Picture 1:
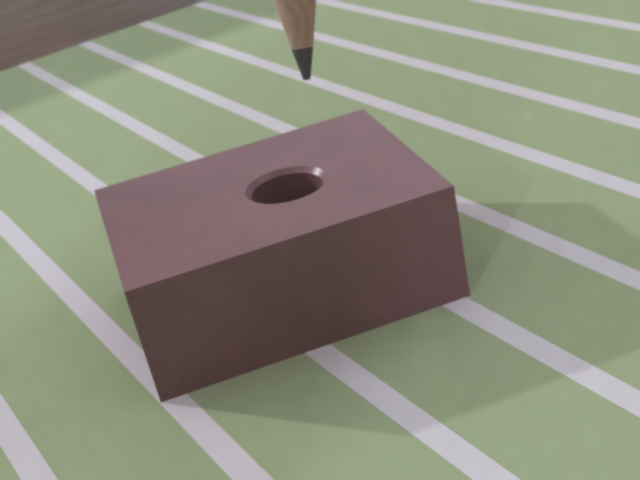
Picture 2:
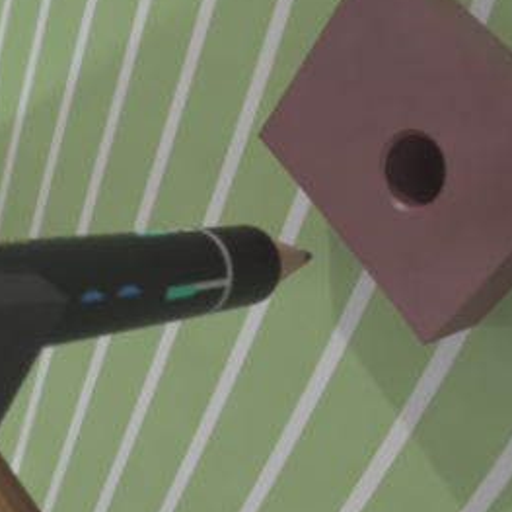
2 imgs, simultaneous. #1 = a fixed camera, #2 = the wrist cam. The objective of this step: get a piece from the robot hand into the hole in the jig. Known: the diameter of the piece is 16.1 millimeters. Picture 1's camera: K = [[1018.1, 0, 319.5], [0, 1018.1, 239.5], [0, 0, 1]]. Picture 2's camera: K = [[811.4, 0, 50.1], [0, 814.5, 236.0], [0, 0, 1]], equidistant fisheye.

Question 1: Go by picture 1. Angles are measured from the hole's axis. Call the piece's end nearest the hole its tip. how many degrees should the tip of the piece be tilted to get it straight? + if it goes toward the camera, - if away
-11°

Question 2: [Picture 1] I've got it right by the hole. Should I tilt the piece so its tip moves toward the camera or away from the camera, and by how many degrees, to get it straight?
Tip away from the camera, 11°
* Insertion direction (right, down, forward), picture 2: [0.84, -0.09, 0.54]
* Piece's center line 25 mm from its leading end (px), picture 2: (253, 264)
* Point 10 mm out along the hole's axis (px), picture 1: (277, 147)
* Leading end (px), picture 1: (306, 79)
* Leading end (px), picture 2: (309, 256)
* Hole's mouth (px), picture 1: (286, 184)

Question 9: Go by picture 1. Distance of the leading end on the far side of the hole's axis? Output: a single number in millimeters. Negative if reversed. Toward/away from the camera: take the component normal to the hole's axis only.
-17.7

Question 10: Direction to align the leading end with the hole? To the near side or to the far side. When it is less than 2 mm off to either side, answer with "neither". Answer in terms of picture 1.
Far side
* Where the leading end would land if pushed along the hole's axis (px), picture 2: (383, 243)

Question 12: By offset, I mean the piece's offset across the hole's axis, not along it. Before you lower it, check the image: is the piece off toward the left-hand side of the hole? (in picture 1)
No

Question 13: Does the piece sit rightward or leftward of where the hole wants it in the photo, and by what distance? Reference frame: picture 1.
Rightward, 10.0 mm
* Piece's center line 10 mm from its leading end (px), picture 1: (300, 33)
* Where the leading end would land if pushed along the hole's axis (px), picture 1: (333, 205)
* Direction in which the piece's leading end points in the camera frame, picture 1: [0.14, 0.95, 0.28]
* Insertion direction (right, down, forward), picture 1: [0.19, 0.87, 0.46]
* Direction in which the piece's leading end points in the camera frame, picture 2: [0.71, -0.04, 0.70]
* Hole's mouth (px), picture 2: (411, 171)
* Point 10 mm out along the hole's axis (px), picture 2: (390, 172)

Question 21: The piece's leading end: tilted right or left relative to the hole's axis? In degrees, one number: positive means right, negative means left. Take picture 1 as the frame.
-4

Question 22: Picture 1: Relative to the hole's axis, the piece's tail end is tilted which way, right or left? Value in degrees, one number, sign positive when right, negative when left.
4

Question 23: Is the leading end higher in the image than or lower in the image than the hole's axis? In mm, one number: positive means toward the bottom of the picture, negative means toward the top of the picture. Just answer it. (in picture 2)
17.0

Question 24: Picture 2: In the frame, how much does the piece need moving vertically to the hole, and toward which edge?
17.0 mm, toward the top edge

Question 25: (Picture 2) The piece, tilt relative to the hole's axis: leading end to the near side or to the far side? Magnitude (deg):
12 deg to the far side

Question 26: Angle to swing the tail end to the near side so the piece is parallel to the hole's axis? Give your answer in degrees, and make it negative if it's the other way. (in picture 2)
-12
